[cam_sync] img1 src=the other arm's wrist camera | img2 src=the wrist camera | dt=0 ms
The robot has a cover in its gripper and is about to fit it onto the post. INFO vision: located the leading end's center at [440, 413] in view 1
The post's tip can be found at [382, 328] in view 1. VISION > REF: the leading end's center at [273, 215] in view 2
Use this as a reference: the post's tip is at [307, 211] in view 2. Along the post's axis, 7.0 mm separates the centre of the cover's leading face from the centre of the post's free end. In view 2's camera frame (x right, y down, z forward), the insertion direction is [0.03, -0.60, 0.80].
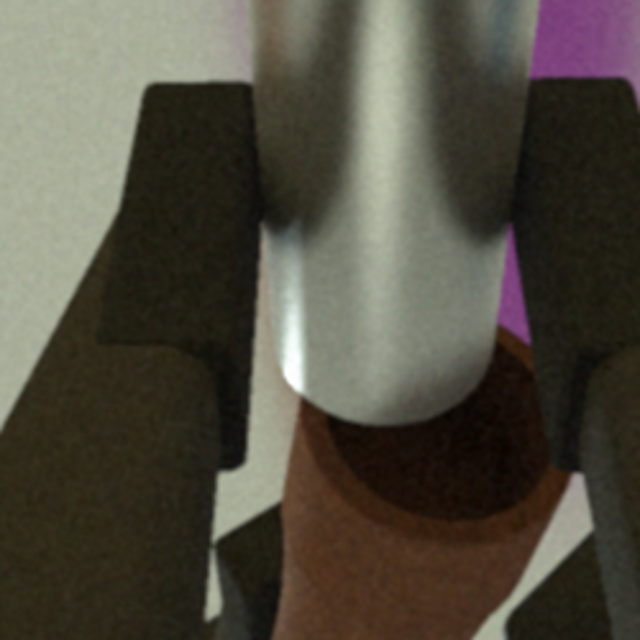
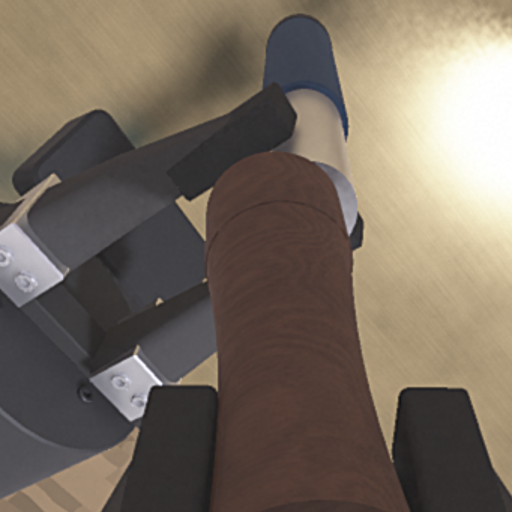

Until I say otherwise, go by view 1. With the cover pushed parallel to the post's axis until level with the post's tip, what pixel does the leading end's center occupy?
[443, 370]
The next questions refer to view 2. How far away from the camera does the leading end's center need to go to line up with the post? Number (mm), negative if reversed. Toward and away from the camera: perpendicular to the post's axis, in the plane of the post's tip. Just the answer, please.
+2.0
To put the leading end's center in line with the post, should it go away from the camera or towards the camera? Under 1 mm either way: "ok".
away
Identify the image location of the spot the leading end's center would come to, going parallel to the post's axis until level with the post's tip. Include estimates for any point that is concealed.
[273, 202]
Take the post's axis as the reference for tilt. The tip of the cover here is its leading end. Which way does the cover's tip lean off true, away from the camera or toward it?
Toward
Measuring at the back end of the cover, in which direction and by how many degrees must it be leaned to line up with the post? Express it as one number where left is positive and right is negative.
+4°
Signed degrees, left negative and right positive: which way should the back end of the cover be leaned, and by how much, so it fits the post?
-4°
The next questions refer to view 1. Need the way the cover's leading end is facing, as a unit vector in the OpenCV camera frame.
[0.10, -0.71, -0.70]
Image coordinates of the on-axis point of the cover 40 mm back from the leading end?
[376, 602]
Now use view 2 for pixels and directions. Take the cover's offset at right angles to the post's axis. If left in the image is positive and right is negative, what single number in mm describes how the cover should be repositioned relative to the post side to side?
-6.7 mm
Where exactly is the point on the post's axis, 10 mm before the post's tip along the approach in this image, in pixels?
[308, 231]
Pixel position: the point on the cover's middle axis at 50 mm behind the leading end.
[292, 387]
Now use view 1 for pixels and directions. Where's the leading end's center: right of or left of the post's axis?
right
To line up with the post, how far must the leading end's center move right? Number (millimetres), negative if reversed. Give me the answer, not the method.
-5.7
